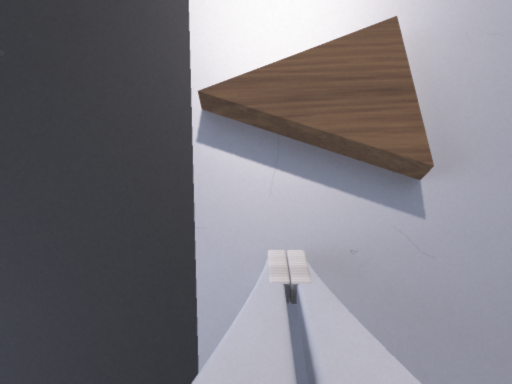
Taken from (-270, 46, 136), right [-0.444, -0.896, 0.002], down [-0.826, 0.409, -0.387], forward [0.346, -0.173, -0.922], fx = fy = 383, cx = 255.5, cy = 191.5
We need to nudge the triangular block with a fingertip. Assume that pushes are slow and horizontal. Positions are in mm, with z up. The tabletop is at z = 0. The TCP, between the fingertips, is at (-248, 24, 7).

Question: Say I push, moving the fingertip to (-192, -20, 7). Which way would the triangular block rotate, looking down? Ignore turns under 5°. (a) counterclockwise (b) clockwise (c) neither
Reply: b
